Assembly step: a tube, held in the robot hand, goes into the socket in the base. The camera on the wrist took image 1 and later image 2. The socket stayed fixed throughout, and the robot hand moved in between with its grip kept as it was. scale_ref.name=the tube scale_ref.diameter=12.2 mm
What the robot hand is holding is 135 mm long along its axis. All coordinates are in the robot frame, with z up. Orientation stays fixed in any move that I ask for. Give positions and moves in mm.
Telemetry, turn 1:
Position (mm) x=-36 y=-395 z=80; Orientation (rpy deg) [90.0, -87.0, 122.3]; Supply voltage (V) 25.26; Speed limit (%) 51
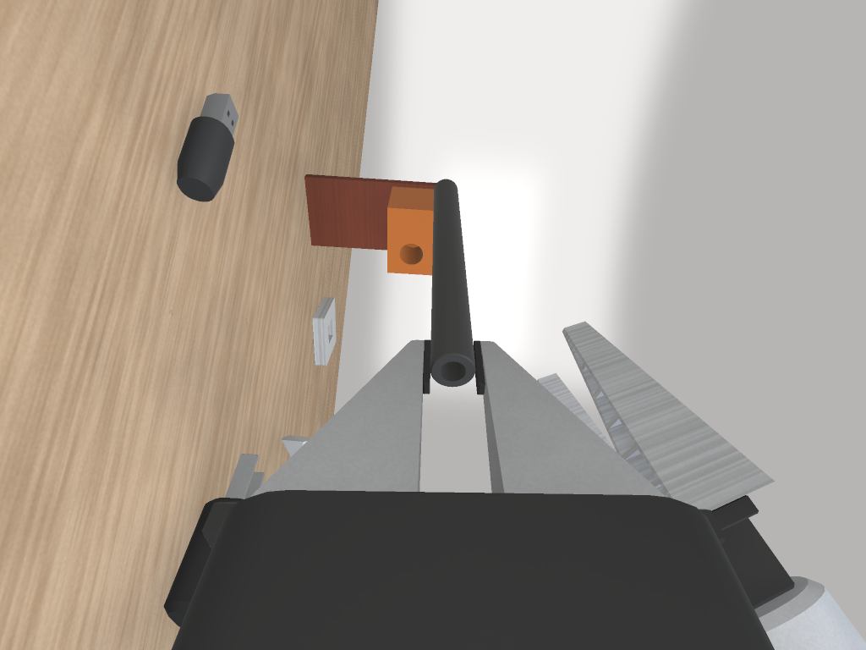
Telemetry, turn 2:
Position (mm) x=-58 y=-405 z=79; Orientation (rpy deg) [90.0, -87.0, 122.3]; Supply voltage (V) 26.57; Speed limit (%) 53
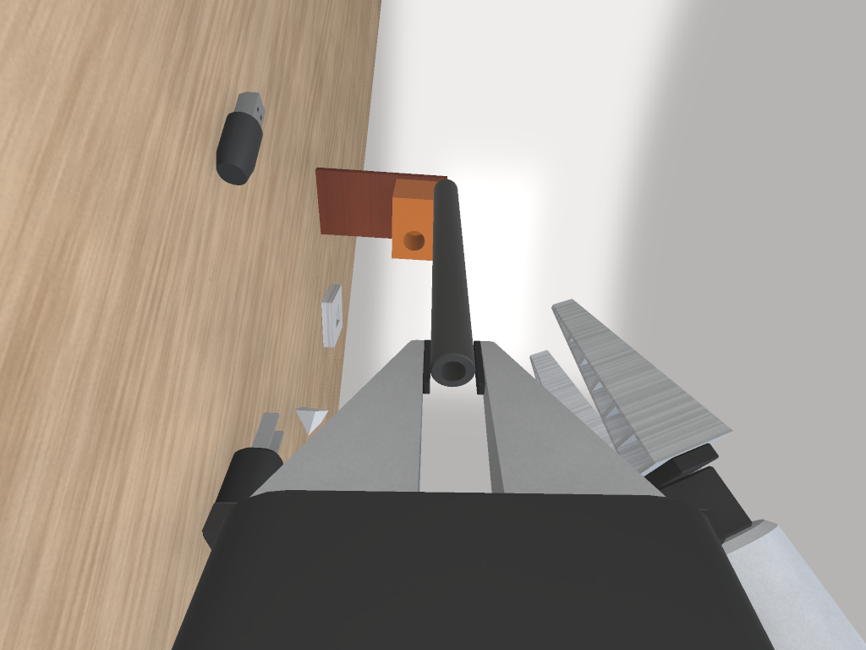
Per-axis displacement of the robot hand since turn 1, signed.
x=-22 y=-10 z=-1
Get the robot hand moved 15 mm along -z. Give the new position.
x=-58 y=-405 z=64
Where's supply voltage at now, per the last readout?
26.57 V
